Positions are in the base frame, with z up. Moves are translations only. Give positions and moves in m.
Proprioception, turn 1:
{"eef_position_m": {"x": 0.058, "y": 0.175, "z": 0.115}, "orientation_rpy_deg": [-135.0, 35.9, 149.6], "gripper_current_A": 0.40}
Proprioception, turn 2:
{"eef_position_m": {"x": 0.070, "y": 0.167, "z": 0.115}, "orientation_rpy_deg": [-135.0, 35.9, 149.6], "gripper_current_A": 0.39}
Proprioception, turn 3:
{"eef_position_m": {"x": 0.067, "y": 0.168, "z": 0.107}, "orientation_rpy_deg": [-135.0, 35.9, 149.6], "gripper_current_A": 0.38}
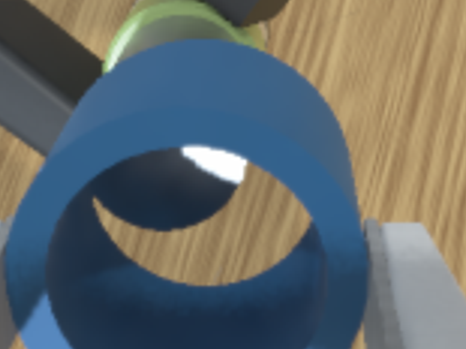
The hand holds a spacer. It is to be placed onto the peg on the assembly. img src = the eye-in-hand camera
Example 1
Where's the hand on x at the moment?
0.067

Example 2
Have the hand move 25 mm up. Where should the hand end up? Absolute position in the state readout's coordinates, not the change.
{"x": 0.067, "y": 0.168, "z": 0.132}
